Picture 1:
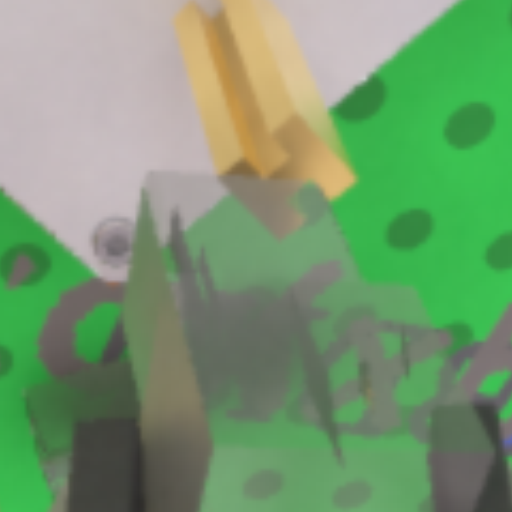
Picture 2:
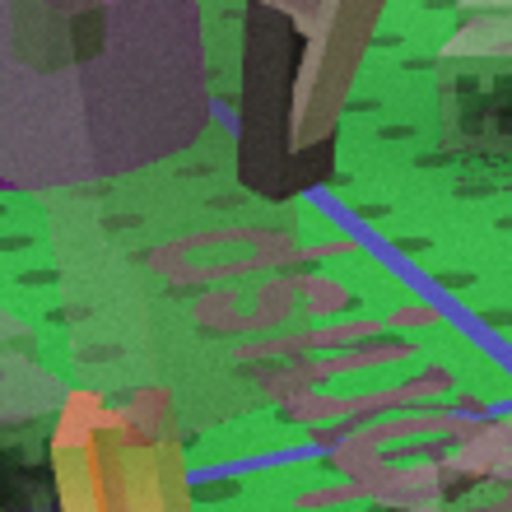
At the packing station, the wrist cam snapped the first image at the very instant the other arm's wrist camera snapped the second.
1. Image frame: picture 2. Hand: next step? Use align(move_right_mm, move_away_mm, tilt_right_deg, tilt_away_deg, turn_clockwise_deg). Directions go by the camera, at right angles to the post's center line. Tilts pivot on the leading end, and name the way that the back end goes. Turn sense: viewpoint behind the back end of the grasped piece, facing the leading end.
align(-8.1, 2.9, -1, -4, 40)
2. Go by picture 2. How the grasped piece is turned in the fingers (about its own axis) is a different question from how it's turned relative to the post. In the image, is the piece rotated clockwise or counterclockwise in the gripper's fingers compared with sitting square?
clockwise
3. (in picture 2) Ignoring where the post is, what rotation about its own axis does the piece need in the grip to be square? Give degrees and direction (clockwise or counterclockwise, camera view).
14° counterclockwise
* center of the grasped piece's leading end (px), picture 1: (219, 254)
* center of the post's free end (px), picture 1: (288, 178)
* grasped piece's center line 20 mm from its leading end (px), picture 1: (263, 386)
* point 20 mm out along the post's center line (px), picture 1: (329, 293)
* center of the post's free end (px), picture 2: (111, 417)
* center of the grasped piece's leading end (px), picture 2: (196, 382)
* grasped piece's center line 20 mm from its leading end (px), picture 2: (166, 178)
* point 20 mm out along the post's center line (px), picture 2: (75, 225)
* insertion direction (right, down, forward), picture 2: [0.10, 0.84, 0.54]
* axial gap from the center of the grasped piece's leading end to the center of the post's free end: 4.0 mm
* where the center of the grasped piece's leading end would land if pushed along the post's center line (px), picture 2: (203, 419)
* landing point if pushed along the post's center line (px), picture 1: (214, 232)
